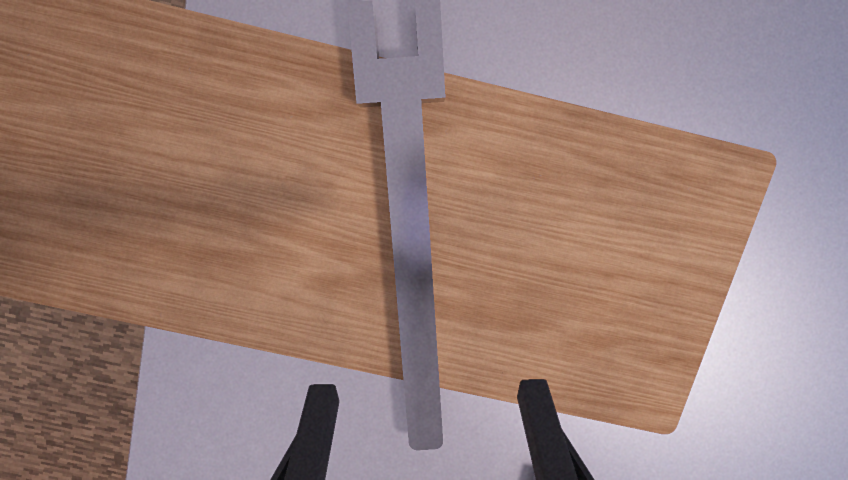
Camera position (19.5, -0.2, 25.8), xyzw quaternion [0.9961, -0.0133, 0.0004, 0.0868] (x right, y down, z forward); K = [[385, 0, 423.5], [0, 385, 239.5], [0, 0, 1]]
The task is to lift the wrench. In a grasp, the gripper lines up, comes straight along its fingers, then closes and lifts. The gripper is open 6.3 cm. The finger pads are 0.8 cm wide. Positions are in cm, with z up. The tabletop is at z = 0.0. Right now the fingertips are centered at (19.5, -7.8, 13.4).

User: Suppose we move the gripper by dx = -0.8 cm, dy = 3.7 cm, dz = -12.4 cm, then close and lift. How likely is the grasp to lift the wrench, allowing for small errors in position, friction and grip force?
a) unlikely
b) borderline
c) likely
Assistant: b

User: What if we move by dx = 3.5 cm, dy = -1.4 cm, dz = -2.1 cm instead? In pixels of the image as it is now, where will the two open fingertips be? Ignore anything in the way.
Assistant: (437, 393) and (590, 389)

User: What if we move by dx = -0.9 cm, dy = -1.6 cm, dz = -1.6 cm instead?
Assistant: (327, 406) and (485, 402)
